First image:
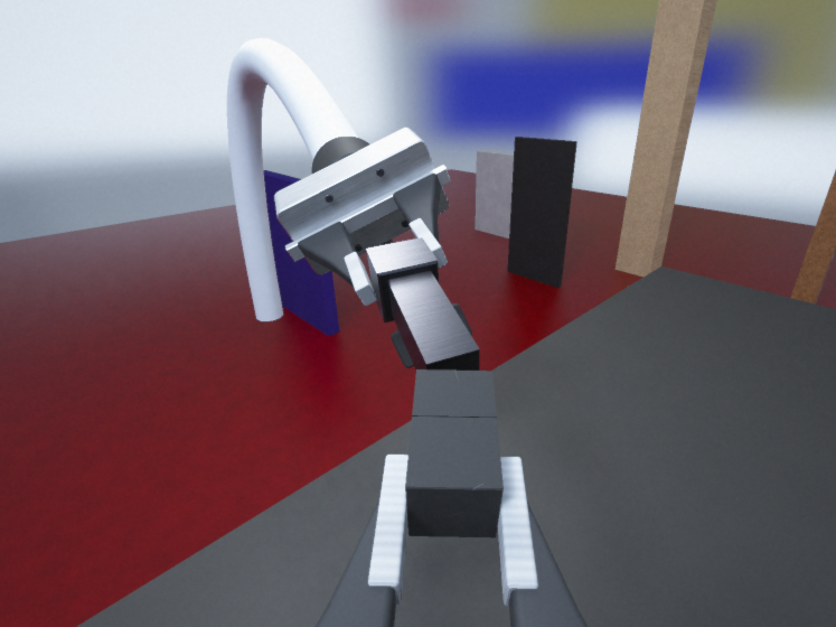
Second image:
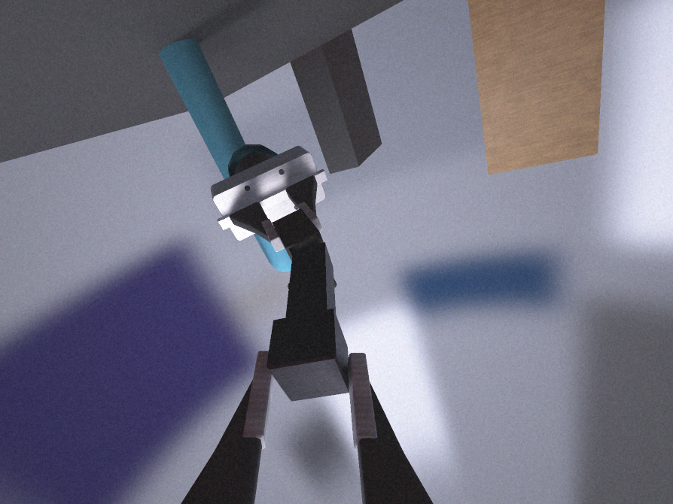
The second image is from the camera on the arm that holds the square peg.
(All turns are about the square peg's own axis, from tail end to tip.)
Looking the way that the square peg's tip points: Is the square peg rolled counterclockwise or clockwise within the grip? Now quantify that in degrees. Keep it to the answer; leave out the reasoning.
18 degrees counterclockwise
